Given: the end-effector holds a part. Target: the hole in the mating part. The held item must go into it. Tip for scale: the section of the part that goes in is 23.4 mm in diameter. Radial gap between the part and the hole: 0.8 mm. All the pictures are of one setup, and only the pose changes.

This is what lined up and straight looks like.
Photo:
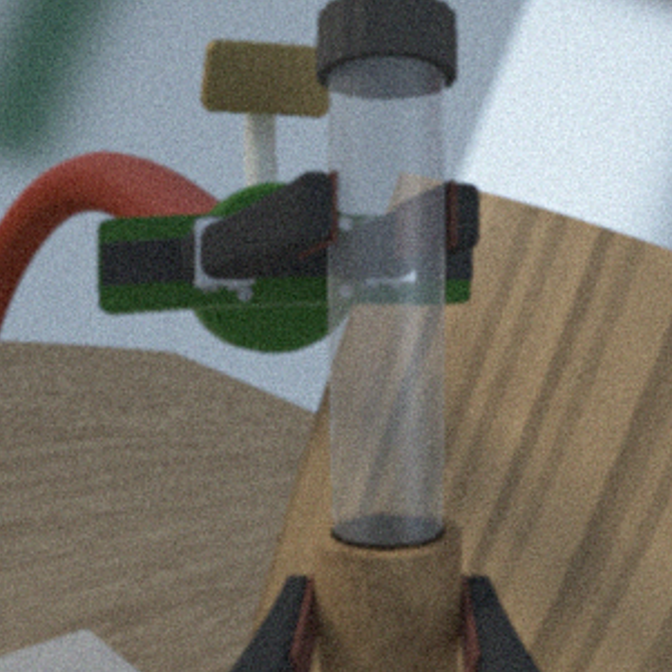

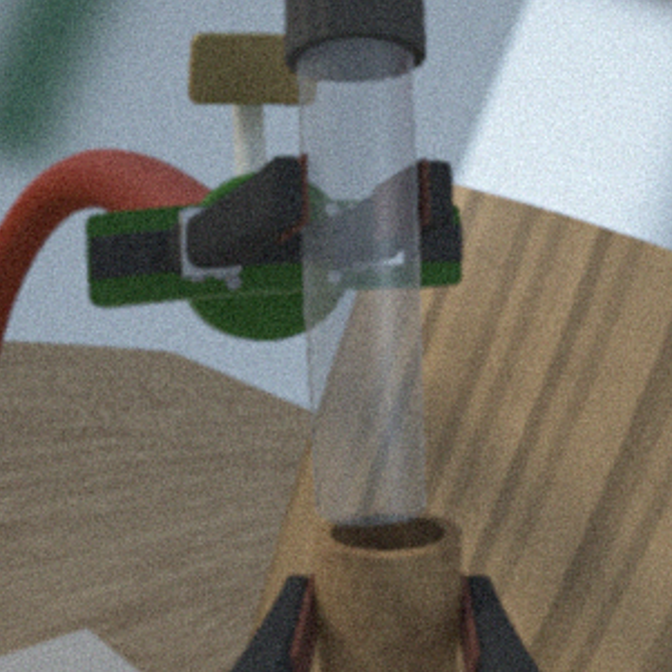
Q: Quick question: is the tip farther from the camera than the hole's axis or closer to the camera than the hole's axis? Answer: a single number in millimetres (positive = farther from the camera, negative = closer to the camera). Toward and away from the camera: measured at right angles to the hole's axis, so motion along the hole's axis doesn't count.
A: 0.8
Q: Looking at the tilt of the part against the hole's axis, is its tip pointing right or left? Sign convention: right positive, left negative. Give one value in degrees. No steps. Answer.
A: 2

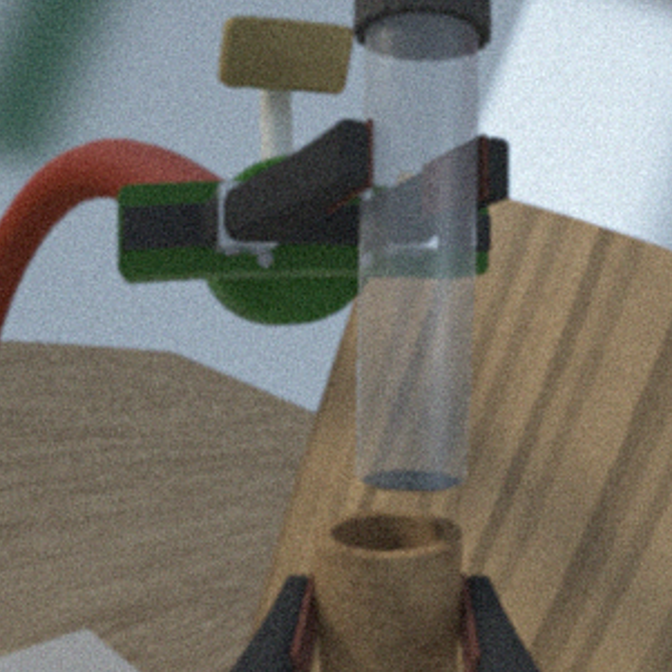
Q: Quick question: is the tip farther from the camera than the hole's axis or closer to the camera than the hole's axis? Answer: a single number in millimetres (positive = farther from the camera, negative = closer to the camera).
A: 1.1
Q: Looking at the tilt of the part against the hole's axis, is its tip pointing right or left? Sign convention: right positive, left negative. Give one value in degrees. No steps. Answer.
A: -1

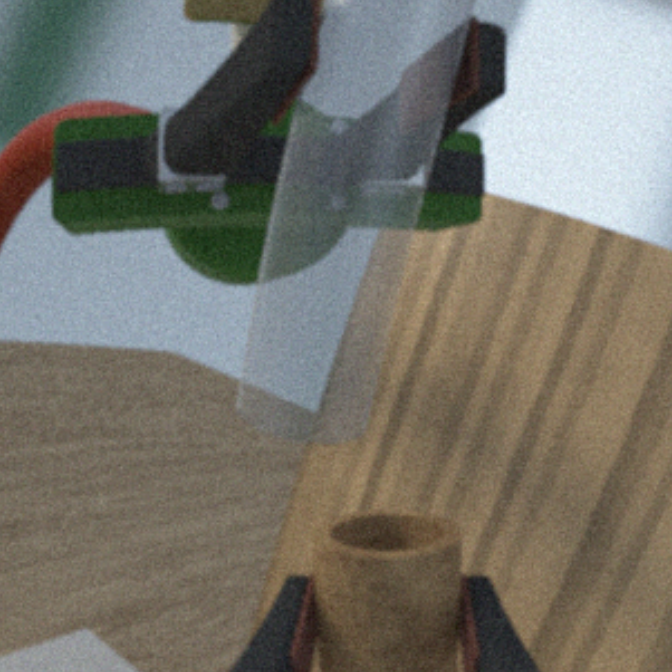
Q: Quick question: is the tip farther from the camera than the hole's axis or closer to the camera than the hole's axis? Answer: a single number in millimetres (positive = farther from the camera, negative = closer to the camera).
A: -17.9
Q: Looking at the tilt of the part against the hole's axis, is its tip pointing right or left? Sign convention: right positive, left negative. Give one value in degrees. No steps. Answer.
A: -13

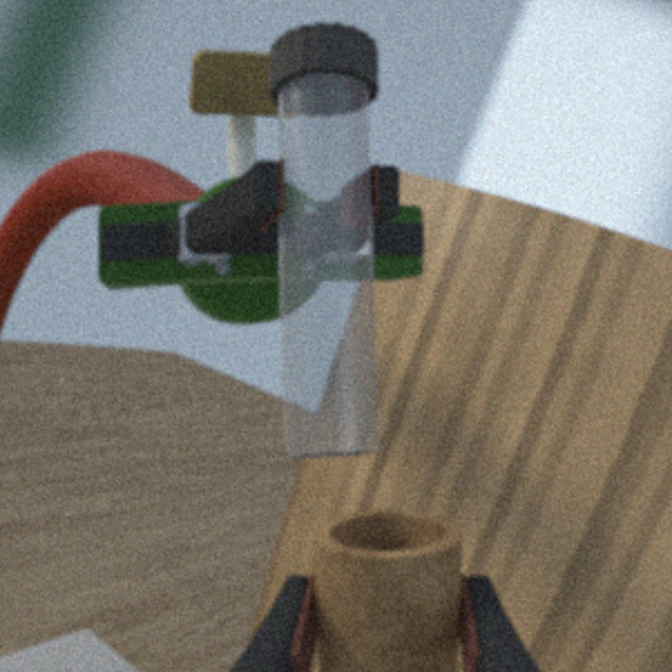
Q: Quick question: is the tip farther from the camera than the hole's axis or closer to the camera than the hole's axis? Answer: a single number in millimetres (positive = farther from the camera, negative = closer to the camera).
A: 25.4
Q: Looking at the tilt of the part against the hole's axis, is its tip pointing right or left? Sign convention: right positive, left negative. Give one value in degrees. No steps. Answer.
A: 1

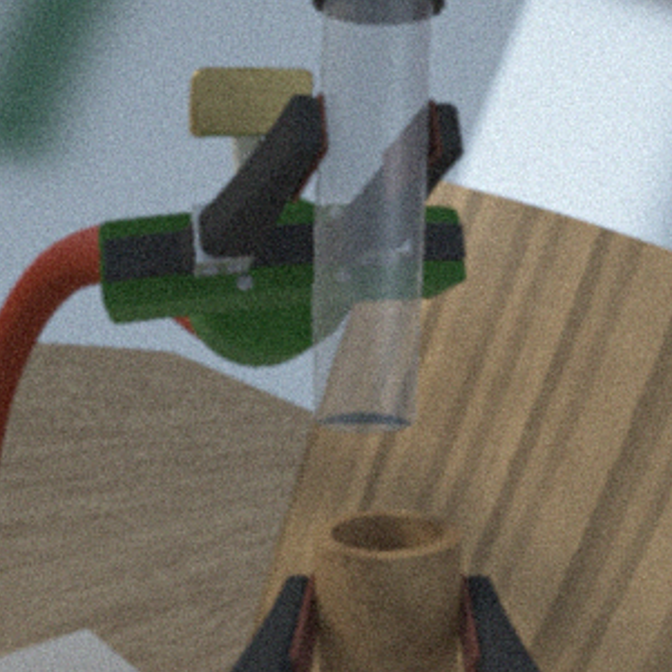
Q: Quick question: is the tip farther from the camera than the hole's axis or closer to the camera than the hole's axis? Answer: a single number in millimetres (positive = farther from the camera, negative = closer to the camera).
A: 14.1
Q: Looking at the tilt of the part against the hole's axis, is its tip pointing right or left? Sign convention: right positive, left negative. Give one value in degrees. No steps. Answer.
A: -2
